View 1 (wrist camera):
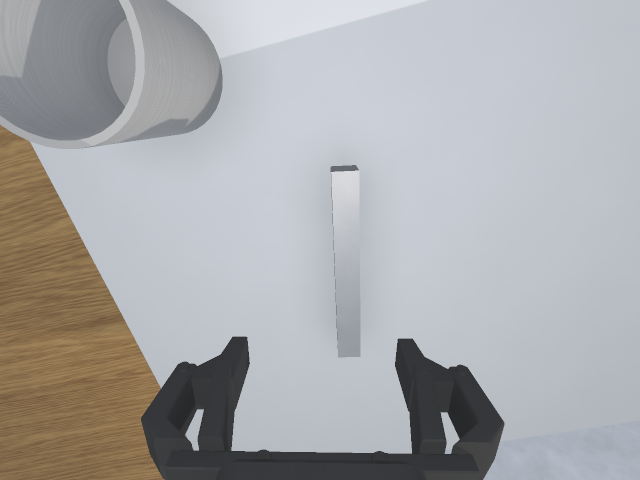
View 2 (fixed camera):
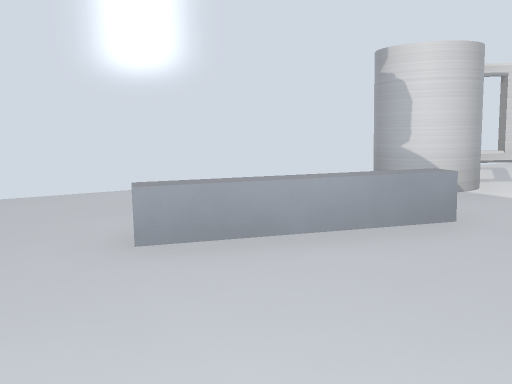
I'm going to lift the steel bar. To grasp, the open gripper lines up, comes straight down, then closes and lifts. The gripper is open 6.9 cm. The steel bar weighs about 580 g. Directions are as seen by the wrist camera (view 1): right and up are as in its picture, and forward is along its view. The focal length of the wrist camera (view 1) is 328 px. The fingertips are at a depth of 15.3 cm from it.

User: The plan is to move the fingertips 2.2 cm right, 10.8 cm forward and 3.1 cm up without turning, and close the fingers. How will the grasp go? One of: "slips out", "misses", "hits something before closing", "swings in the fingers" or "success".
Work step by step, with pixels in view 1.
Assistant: Open fingertips: (306, 266) and (393, 266)
Their height above the table: 1.2 cm
Way in: clear.
The fingers overlap it by 1.3 cm from their tips.
Width at the pads: 1.9 cm
Once gripped, the pads press on it head-on.
Weight: about 580 g
Center of mass: (346, 267), 0.1 cm horizontally from the middle of where it's gripped
The pads can hold that.
Answer: success
